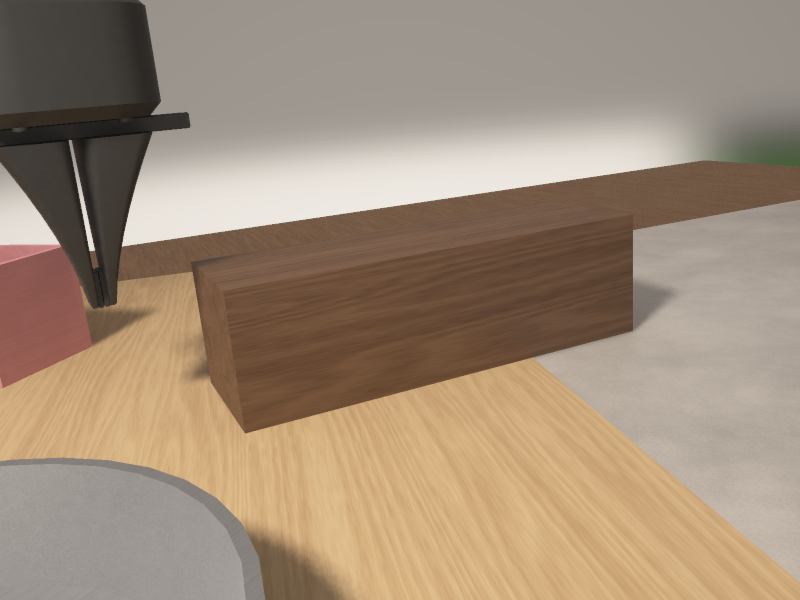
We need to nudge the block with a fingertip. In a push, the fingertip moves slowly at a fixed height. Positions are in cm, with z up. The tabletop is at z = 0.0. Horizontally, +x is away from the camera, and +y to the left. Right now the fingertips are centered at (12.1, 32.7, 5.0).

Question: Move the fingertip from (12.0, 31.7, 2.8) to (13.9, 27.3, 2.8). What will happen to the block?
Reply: It slides along with almost no turn.
